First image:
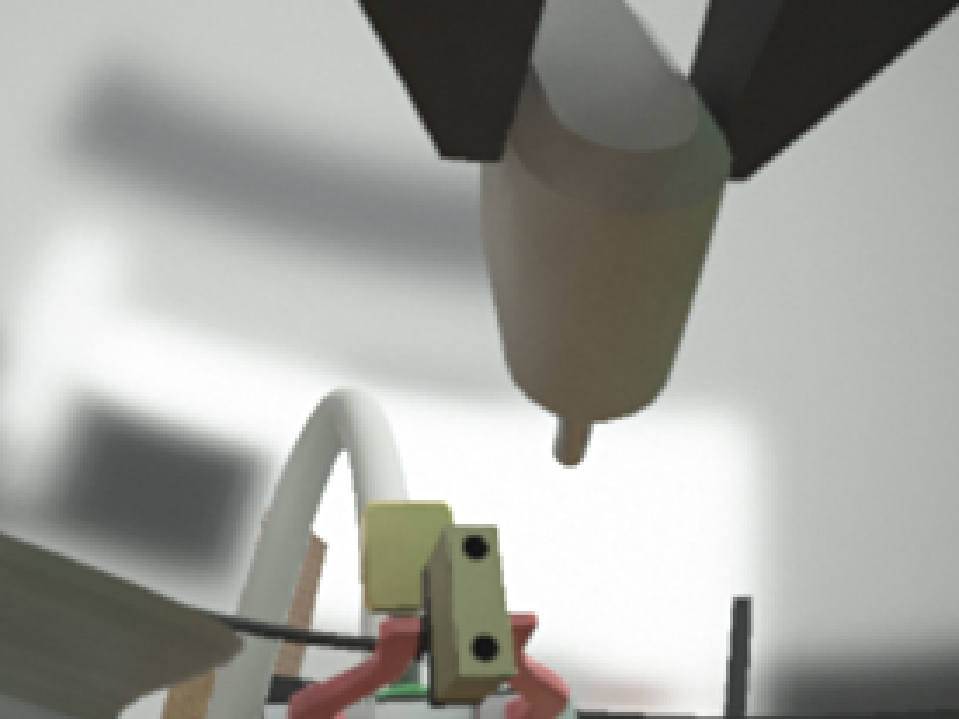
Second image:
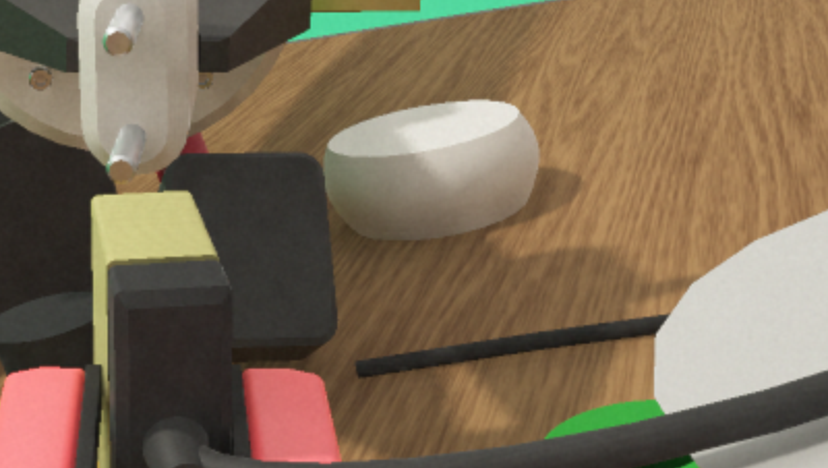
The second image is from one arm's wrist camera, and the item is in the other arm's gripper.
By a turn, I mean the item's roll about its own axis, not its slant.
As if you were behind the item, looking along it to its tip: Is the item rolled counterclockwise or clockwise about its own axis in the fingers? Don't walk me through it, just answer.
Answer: Clockwise
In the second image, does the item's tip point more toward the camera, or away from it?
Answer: Toward
